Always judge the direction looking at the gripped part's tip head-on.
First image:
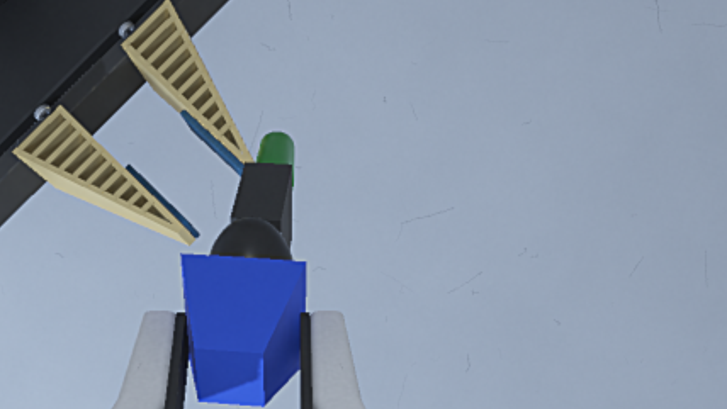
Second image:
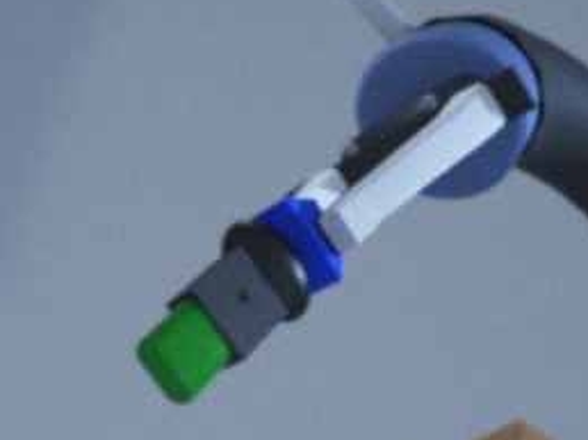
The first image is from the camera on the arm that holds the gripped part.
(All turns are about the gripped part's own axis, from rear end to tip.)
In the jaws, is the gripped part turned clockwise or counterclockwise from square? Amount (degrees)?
0 degrees
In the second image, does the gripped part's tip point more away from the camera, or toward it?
toward
